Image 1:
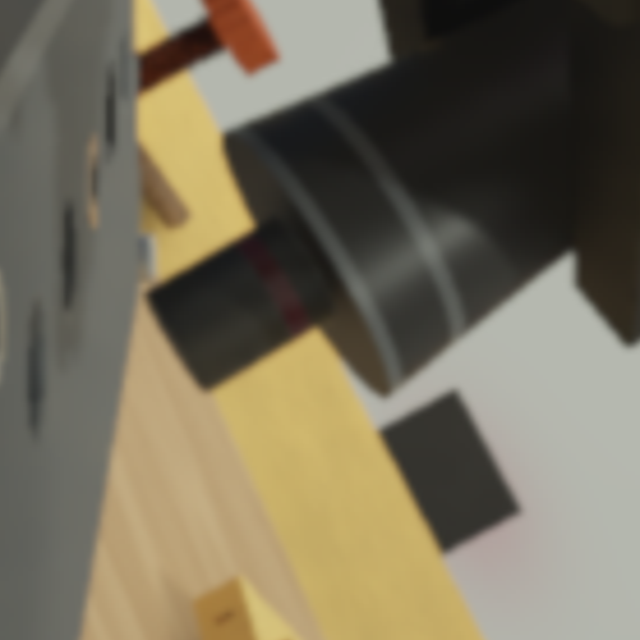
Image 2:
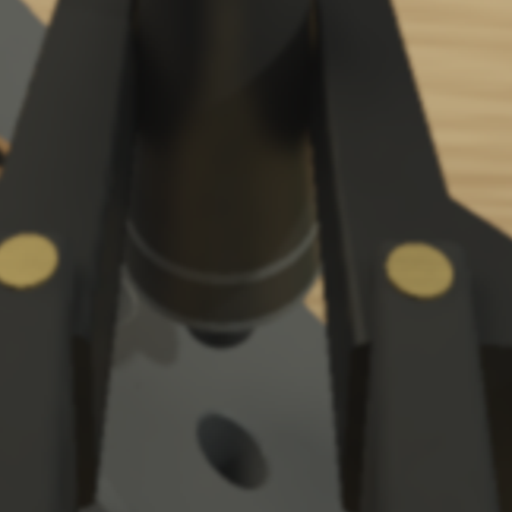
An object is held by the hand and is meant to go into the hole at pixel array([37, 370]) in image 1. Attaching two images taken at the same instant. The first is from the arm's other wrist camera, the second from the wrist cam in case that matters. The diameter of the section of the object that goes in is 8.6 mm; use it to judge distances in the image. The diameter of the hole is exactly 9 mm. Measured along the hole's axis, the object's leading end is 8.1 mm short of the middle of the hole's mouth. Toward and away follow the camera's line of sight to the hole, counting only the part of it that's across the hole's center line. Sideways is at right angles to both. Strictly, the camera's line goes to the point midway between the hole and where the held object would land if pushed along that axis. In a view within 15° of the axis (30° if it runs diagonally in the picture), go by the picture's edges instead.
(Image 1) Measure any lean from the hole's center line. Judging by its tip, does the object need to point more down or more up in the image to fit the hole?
up

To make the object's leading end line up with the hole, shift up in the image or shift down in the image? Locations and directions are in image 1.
Down

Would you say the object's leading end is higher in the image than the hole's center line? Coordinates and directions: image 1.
Yes

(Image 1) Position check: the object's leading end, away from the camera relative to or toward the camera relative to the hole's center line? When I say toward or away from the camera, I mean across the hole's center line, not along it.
Away

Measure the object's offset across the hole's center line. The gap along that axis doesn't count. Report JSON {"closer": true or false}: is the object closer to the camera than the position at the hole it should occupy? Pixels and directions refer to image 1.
{"closer": false}

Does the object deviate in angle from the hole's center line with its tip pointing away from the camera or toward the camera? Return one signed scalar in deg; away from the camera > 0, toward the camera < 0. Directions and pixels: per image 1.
-7

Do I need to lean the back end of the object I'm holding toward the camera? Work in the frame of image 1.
Yes.
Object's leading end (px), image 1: (173, 344)
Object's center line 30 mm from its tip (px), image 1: (524, 135)
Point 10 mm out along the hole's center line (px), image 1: (197, 367)
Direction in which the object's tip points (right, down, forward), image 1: [-0.81, 0.50, -0.31]
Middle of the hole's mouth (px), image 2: (233, 448)
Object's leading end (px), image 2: (220, 318)
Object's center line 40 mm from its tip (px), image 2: (224, 22)
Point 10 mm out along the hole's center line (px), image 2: (280, 378)
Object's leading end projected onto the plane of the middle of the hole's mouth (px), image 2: (184, 372)
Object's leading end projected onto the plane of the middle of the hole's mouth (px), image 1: (53, 346)
